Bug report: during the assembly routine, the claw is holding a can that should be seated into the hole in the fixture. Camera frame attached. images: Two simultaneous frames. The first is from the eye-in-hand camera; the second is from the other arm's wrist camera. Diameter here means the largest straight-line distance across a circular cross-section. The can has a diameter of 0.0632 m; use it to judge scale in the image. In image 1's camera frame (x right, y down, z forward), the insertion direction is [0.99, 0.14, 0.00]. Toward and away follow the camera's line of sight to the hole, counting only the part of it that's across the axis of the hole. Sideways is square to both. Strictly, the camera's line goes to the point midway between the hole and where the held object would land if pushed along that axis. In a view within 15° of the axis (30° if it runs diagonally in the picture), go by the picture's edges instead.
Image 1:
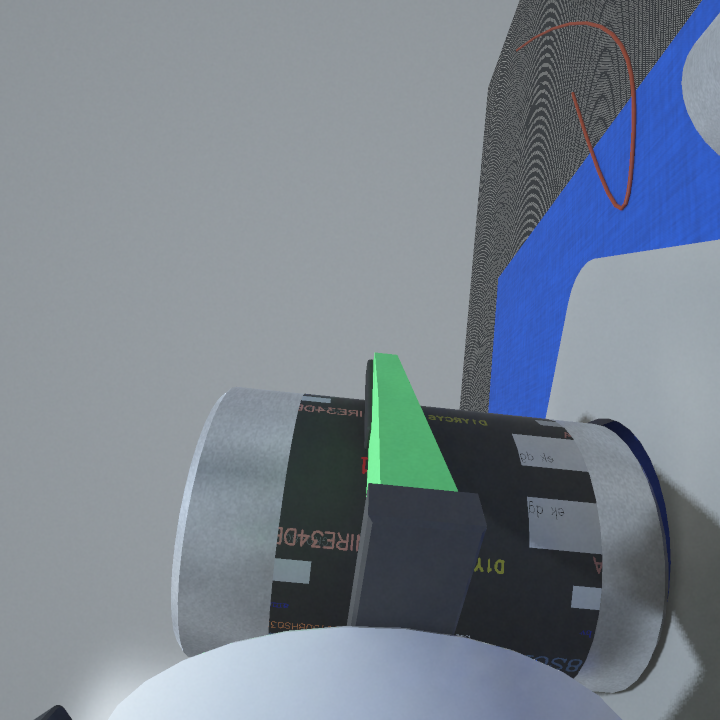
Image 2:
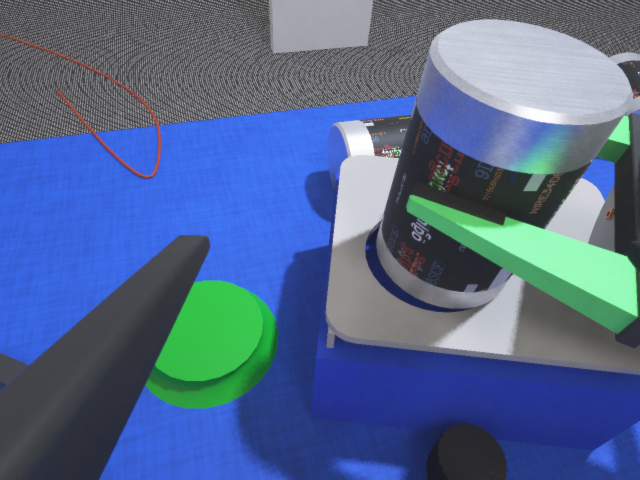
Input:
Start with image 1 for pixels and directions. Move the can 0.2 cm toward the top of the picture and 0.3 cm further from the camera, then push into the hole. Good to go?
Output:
Not yet. Tilt the can's back end 2.4 deg toward the top of the picture, pivoting on its leading end. Then make that move, and slide it straight in.
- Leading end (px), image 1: (593, 547)
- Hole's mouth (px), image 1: (593, 540)
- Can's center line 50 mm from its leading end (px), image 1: (401, 529)
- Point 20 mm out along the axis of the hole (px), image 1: (518, 530)
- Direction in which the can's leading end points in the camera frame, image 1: [0.99, 0.11, 0.04]
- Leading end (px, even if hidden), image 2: (440, 254)
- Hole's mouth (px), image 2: (431, 255)
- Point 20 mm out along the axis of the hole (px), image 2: (442, 226)
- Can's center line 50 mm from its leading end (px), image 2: (477, 175)
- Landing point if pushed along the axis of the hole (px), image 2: (439, 256)
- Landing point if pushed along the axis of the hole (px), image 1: (599, 548)
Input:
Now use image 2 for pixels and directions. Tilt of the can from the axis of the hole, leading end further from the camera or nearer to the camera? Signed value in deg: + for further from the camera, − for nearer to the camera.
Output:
0.7
